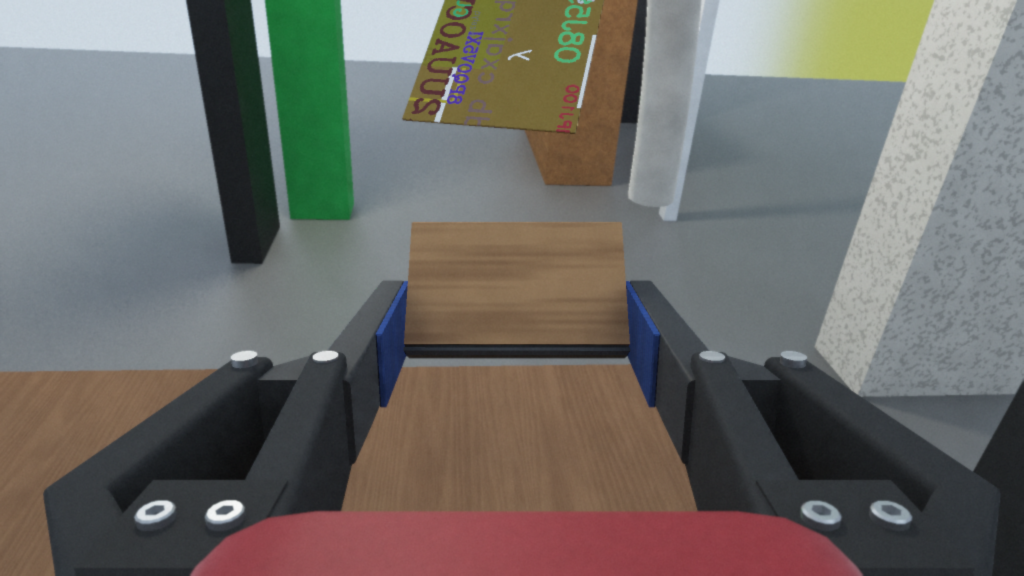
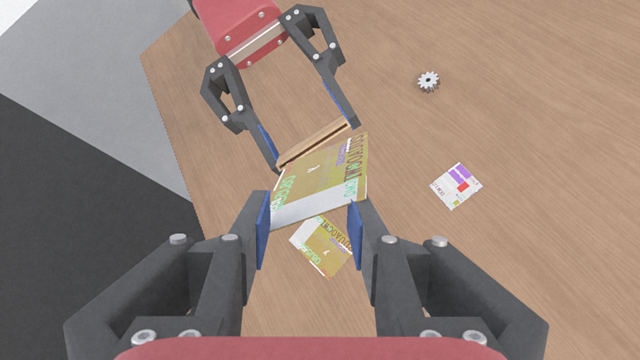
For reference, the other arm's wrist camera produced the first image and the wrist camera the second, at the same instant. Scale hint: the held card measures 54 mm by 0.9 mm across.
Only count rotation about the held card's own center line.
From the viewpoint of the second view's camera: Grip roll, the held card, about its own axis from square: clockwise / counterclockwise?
Counterclockwise
